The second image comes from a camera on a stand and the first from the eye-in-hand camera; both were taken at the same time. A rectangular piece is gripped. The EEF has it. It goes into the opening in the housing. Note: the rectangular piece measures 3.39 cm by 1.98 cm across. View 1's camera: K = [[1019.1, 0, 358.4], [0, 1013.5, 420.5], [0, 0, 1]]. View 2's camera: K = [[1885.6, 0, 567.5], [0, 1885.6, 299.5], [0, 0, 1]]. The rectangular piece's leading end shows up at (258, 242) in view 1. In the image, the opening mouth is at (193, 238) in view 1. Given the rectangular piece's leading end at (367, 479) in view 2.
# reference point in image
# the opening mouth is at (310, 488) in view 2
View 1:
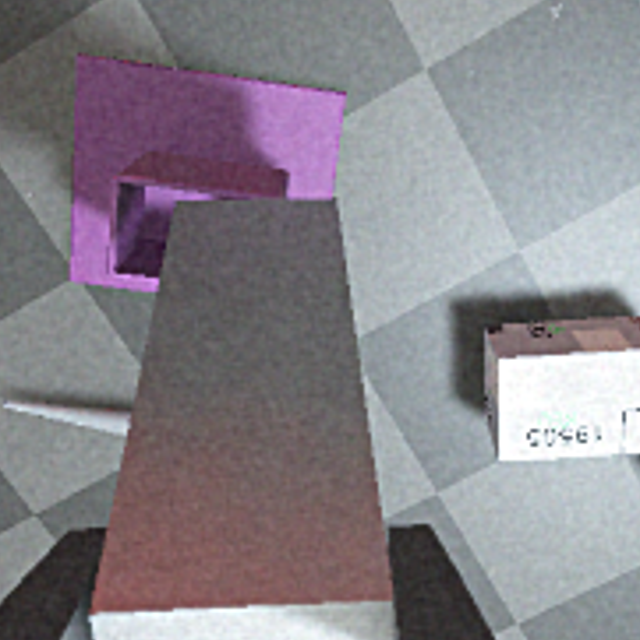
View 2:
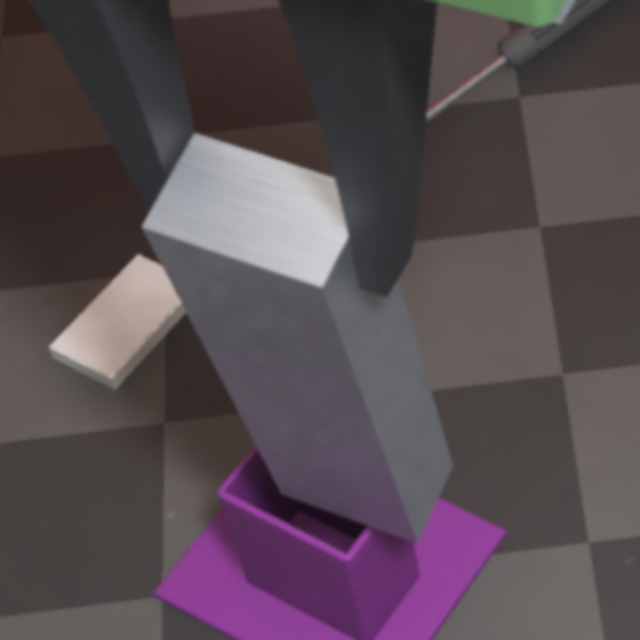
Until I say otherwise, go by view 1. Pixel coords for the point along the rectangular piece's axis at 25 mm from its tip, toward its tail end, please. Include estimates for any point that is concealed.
(257, 295)

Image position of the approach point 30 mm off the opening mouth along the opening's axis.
(173, 270)

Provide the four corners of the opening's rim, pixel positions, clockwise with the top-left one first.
(118, 181), (275, 203), (265, 292), (113, 272)

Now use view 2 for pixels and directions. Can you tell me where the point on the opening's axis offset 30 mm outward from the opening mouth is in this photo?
(291, 413)

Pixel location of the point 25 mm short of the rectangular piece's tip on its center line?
(349, 436)

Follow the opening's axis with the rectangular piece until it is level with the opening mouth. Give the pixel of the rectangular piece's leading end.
(372, 505)

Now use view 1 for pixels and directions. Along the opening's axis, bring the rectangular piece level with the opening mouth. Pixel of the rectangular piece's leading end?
(262, 232)

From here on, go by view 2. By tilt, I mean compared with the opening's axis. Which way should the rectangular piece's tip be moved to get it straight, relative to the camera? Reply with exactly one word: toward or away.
toward

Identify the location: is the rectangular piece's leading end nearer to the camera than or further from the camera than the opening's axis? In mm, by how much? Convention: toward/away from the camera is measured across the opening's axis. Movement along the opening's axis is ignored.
9 mm nearer

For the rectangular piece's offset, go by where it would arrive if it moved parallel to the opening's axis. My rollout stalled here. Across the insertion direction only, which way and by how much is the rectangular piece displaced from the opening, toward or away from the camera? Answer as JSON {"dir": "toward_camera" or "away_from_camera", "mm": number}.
{"dir": "toward_camera", "mm": 9}

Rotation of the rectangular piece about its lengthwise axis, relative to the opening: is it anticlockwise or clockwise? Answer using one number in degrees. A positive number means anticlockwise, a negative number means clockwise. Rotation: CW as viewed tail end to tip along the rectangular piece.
8.2

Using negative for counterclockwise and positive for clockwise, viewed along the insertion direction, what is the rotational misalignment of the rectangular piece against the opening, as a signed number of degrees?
-8.2°

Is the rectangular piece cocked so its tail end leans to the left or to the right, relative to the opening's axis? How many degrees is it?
4.4° left

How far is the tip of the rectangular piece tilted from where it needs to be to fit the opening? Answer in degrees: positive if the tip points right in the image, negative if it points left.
+4.4°

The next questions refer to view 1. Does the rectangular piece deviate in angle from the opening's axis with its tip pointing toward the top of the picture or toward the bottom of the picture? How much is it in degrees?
11.4° up

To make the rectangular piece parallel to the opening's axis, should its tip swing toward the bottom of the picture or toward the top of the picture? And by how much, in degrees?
11.4° down
